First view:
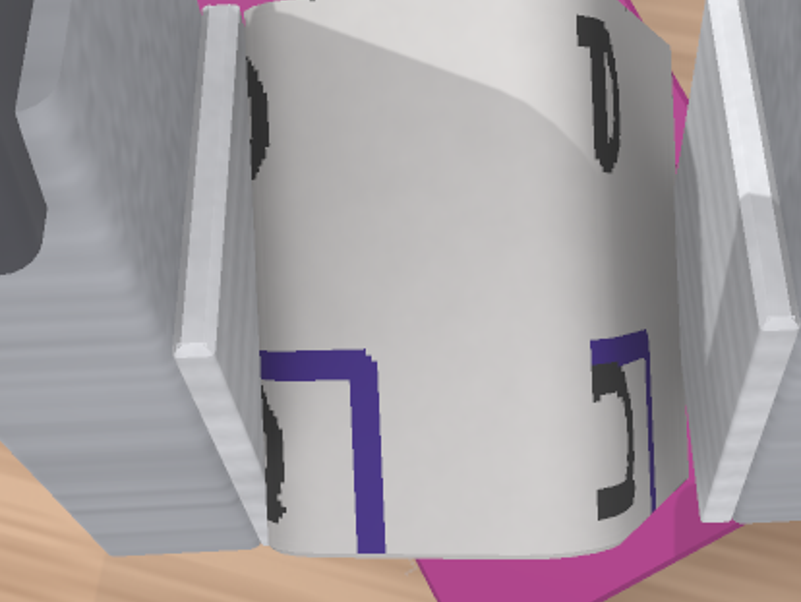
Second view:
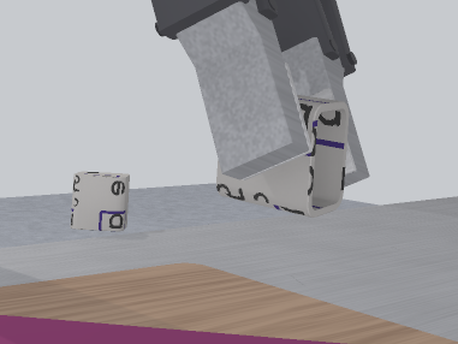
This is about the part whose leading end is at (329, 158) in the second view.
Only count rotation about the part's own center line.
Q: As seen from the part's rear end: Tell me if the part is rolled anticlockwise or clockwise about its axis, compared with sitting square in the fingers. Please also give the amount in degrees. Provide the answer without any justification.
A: 17.4° clockwise
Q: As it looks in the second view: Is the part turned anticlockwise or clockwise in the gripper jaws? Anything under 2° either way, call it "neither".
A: Anticlockwise
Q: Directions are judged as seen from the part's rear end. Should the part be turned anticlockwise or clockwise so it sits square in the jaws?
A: Anticlockwise
